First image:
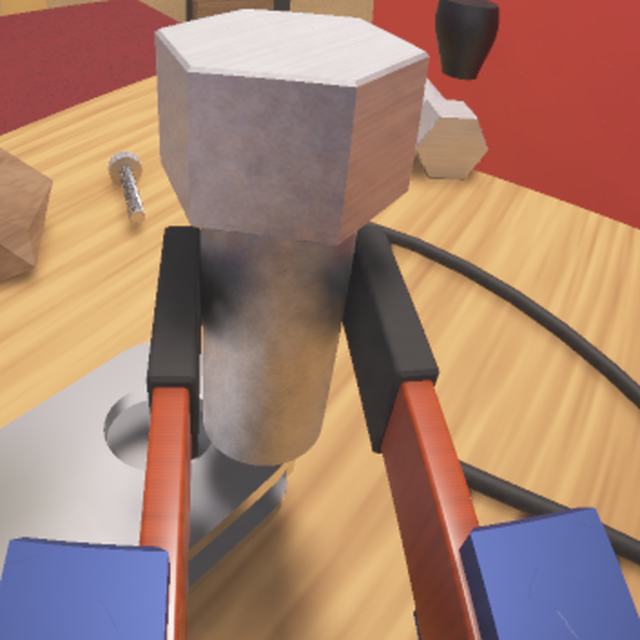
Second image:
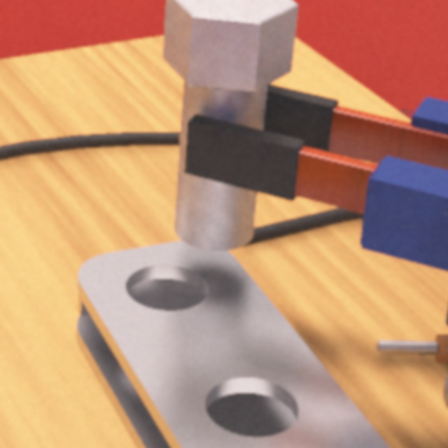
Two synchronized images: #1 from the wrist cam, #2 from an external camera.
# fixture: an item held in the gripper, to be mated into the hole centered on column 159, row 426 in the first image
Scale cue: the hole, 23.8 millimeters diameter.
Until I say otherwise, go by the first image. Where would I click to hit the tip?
(263, 417)
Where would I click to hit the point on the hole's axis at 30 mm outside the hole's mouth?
(149, 323)
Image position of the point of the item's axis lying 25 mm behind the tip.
(271, 324)
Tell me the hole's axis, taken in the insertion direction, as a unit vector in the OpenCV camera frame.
[0.00, 0.86, 0.52]
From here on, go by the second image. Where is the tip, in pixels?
(213, 230)
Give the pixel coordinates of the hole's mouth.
(167, 287)
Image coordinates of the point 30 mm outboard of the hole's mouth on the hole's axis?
(172, 195)
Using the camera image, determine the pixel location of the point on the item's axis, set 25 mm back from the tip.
(219, 155)
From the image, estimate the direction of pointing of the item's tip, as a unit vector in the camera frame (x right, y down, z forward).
[-0.06, 0.90, 0.44]
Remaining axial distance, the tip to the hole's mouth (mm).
9.4 mm
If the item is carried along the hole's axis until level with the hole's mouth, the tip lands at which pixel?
(211, 257)
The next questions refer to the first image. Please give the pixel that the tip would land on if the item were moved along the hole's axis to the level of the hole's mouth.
(260, 445)
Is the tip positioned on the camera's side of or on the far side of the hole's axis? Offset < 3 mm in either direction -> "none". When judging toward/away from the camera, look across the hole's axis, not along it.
Camera's side
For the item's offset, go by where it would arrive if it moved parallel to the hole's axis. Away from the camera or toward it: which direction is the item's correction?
Away from the camera.
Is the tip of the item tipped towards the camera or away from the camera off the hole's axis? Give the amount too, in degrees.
0°
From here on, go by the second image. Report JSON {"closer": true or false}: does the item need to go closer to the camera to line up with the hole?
{"closer": true}
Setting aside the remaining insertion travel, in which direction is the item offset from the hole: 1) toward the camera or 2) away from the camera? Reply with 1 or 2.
2
